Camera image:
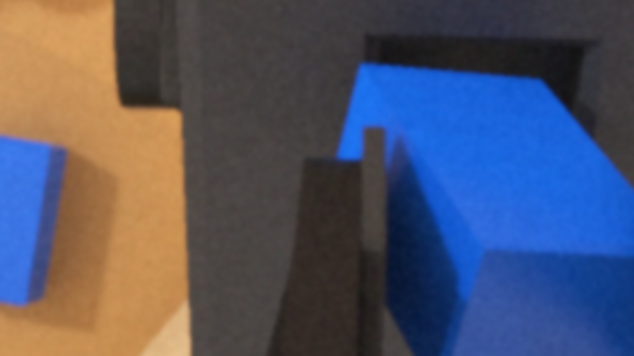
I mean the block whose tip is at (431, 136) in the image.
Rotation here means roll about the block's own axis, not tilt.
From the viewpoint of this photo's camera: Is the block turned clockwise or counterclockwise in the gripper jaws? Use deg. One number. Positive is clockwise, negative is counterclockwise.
12
